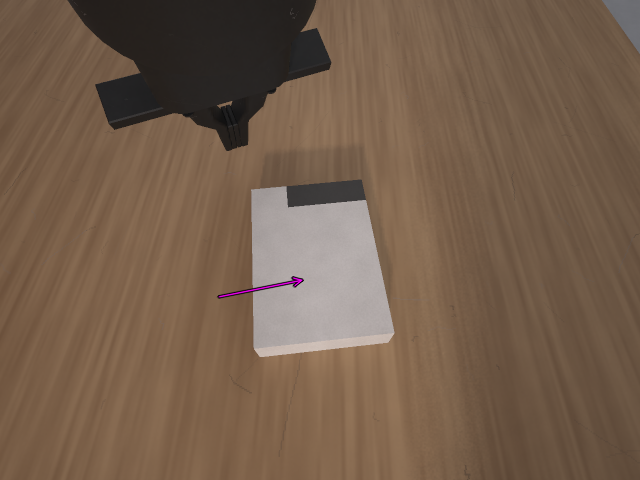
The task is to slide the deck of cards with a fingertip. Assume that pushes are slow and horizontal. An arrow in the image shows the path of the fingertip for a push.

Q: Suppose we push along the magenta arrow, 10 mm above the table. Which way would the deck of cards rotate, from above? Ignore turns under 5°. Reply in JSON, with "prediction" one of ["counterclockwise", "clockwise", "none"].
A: {"prediction": "counterclockwise"}
